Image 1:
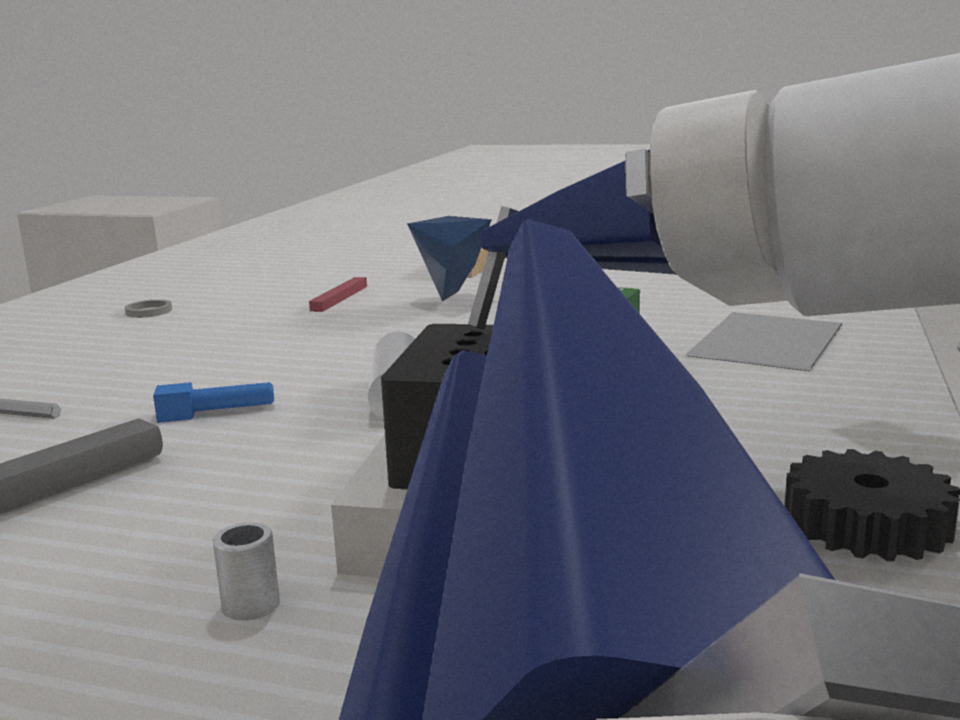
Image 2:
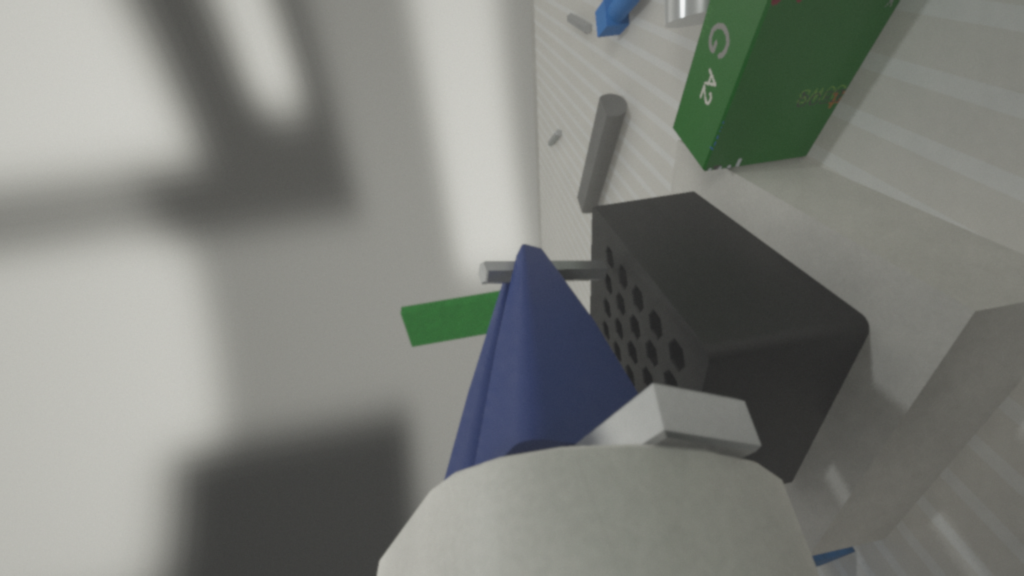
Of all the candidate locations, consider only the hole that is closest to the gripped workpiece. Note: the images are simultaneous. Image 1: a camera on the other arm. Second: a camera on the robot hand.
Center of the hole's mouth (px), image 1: (473, 333)
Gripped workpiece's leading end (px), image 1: (475, 327)
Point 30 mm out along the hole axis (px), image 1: (470, 247)
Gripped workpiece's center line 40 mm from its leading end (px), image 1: (508, 213)
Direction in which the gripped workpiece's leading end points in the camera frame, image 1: [-0.27, 0.96, 0.05]
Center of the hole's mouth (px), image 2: (609, 258)
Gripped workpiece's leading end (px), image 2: (601, 270)
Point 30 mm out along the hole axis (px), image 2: (518, 272)
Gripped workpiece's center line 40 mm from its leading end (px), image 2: (489, 272)
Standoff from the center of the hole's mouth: 3.0 mm
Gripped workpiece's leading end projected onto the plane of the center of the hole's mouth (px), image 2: (610, 268)
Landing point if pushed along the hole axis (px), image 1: (476, 336)
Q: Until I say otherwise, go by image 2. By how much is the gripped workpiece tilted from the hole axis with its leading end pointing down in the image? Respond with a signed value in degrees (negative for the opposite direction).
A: 7
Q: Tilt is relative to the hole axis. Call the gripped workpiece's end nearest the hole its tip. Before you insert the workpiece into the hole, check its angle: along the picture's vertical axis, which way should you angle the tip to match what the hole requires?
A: Up
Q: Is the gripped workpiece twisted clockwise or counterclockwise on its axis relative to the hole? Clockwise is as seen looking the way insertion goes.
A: Clockwise
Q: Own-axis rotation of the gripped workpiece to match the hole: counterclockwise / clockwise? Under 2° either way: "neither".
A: Counterclockwise
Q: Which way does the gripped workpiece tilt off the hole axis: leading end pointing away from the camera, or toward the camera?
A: Away
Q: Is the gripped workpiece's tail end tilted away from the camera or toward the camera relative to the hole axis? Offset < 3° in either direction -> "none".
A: Toward
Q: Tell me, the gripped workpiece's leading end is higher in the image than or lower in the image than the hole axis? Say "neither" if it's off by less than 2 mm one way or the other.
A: Lower
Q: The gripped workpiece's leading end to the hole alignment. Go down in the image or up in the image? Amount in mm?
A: Up, 3.5 mm
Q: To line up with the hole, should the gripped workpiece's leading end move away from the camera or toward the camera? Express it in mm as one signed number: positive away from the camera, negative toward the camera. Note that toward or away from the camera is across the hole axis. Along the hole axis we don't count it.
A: -0.4
